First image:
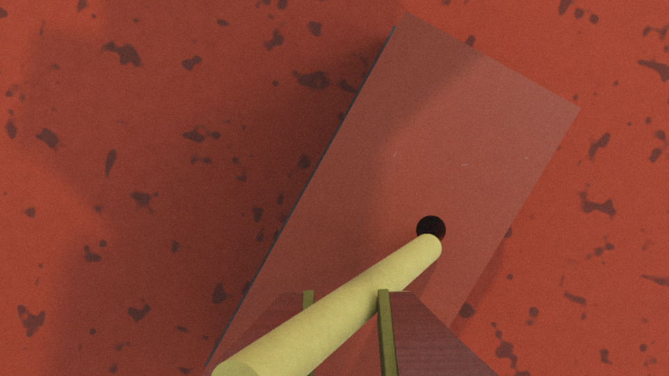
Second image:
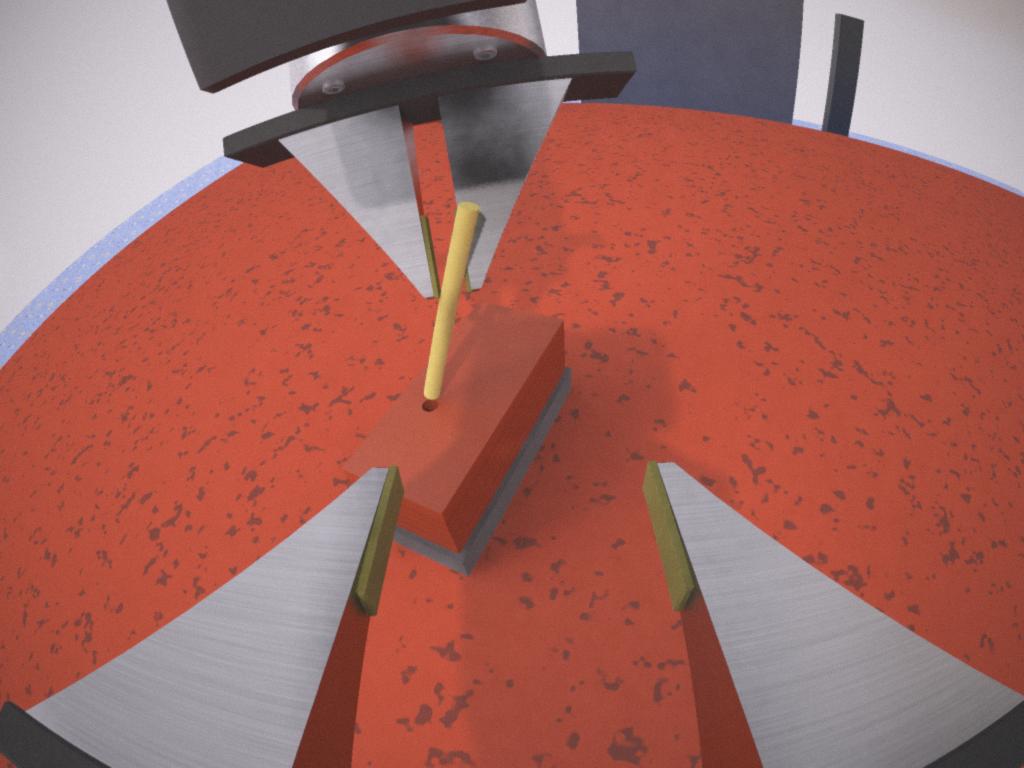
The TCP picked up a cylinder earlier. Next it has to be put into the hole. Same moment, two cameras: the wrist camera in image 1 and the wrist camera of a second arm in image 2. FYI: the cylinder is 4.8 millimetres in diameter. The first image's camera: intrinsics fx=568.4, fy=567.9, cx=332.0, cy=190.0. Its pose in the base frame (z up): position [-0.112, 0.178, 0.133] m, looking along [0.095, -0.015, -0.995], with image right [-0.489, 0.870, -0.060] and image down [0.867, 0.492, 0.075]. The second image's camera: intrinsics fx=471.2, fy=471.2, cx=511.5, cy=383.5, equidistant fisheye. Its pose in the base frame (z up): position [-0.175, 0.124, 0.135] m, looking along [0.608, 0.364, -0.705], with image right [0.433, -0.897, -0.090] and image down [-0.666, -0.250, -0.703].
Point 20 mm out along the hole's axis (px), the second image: [414, 354]
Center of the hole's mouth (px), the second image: [430, 405]
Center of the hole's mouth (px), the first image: [431, 230]
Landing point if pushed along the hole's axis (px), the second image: [433, 398]
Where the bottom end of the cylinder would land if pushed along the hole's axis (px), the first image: [426, 245]
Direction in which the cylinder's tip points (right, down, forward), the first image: [0.38, -0.08, 0.92]
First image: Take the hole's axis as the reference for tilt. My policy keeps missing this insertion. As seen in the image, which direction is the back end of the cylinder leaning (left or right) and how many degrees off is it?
Left, 19.1 degrees
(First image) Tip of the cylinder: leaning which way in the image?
Right
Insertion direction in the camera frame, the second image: [0.09, 0.70, 0.71]
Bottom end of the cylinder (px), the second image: [431, 393]
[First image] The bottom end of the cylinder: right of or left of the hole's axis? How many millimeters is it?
Left, 1 mm
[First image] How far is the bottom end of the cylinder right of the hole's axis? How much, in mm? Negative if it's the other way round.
-1
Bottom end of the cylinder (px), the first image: [427, 247]
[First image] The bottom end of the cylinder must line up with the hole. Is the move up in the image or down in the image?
Up
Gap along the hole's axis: 2 mm
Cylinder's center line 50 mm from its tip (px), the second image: [460, 243]
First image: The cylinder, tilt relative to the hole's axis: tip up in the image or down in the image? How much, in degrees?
Up, 0.7°
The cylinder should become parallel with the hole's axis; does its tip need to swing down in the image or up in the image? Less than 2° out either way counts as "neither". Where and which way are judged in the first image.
neither
